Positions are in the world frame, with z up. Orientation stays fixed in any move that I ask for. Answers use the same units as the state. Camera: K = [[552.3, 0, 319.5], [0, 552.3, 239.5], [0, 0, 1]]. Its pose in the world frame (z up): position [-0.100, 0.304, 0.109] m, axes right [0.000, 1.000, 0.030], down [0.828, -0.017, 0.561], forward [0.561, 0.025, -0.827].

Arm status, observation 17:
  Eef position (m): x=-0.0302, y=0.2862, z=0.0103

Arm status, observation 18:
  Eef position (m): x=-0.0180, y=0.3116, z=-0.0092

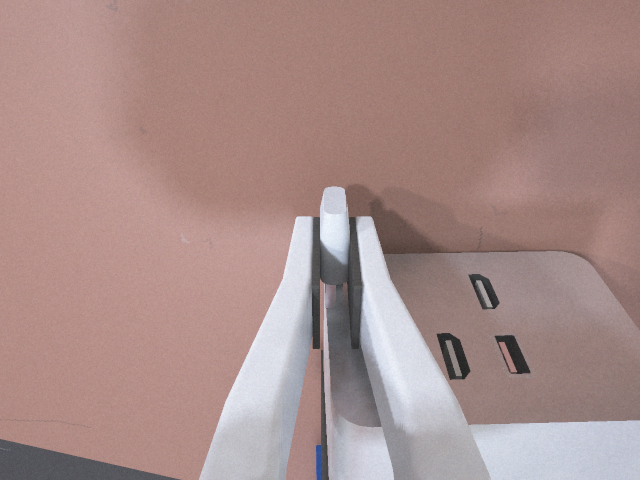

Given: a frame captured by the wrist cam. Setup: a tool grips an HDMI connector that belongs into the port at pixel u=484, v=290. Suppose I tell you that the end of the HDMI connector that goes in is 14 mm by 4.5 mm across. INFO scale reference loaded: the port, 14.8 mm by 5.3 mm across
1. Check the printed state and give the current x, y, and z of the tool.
x=-0.0180, y=0.3116, z=-0.0092

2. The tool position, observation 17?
x=-0.0302, y=0.2862, z=0.0103
